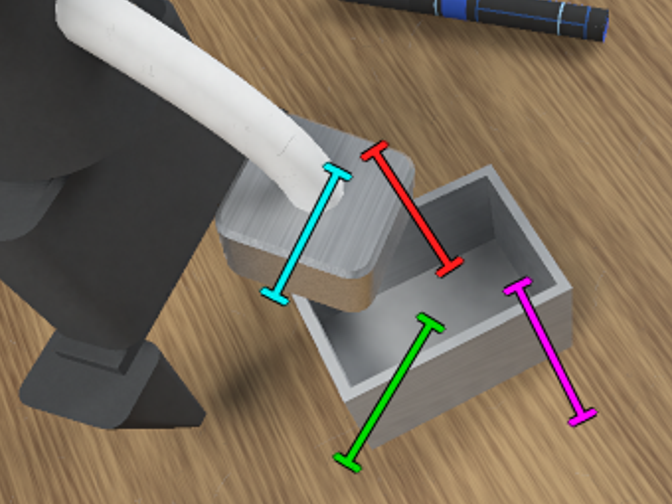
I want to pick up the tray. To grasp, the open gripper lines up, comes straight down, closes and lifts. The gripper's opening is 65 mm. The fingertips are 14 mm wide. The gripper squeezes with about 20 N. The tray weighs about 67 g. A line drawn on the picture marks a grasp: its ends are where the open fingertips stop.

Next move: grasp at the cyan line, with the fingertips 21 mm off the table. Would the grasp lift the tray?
No
